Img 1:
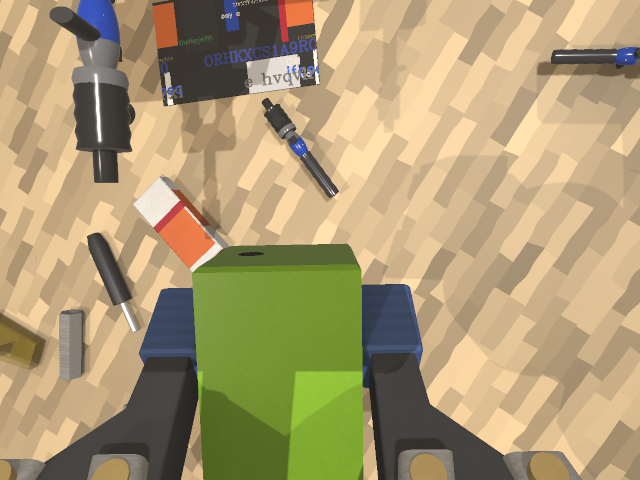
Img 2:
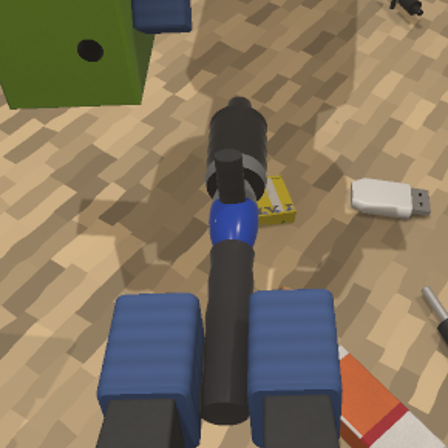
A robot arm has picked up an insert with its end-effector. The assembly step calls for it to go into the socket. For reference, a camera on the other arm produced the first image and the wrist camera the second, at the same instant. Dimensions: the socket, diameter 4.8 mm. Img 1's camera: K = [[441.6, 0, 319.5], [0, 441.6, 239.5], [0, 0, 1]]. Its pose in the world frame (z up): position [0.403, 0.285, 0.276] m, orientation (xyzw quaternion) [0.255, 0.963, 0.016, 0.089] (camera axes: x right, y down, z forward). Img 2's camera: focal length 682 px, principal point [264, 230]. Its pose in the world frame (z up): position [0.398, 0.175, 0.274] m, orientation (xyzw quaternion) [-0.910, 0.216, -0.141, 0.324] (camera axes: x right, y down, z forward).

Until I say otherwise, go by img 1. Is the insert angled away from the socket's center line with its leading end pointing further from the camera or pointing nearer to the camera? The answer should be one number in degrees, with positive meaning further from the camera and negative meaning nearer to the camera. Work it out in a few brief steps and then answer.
If it were straight, the insert would be seen about 91° from end-on
It's seen about 92° from end-on
Its back end leans 92 - 91 = 1° further from the camera, so its leading end points nearer to the camera
Final answer: -1

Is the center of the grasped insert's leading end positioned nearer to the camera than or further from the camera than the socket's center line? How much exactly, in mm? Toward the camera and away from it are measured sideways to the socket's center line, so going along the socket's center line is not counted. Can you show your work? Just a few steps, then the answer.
Img 1: leading end at [106, 182], socket at [251, 254]
Img 2: leading end at [239, 105], socket at [90, 50]
Let g be the gap along the axis, d the offset away from img 1's camera, and s the offset to the right in img 1
s ≈ -25.1 mm
In img 1 it looks 14.7 mm out along the axis: 0.99 g + 0.14 d + 0.02 s = 14.7
In img 2 it looks 26.2 mm across the axis (right is positive): 0.71 d - 0.7 s = 26.2
Solving: g = 13.6 mm, d = 12.2 mm
Final answer: 12.2 mm further

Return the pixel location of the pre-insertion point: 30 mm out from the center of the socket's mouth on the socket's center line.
[244, 86]

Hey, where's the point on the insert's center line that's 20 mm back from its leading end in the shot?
[100, 74]

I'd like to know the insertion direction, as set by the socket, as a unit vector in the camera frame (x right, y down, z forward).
[0.02, 0.99, 0.12]

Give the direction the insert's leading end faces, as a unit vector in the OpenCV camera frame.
[0.01, 1.00, 0.10]

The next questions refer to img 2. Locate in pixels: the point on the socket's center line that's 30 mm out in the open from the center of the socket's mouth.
[56, 156]

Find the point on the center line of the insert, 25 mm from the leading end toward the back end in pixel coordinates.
[234, 209]

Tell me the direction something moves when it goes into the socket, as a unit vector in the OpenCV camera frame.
[0.00, -0.73, 0.69]

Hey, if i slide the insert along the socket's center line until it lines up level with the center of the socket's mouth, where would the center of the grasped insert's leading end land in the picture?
[241, 61]

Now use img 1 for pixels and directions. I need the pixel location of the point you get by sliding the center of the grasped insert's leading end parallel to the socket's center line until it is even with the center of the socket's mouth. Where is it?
[112, 253]
